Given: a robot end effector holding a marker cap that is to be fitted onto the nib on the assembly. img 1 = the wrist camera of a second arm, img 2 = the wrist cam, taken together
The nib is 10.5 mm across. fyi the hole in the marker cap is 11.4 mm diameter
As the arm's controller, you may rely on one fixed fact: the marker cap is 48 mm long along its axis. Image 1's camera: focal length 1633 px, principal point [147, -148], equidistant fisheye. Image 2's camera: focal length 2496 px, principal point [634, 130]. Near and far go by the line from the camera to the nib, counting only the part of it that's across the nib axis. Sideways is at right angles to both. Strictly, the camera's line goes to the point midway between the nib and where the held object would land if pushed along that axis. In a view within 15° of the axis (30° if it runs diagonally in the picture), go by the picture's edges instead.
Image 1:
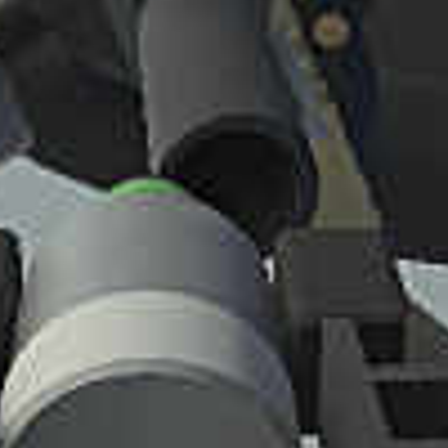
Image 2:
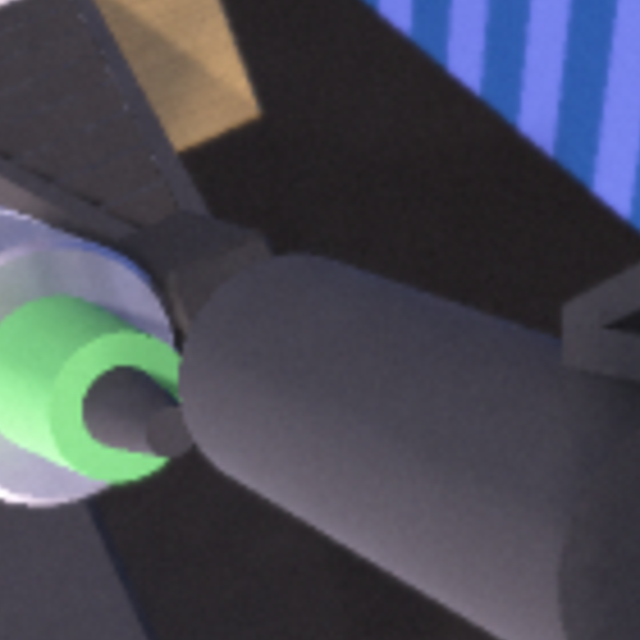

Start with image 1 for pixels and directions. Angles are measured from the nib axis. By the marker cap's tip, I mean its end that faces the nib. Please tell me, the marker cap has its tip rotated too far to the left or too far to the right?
Too far to the right.

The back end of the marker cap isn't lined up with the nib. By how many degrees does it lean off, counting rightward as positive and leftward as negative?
-2°

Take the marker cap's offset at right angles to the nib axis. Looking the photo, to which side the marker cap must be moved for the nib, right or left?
Left

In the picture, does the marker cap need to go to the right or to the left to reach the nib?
It needs to go to the left.

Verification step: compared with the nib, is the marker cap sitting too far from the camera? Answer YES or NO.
YES

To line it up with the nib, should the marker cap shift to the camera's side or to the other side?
the camera's side
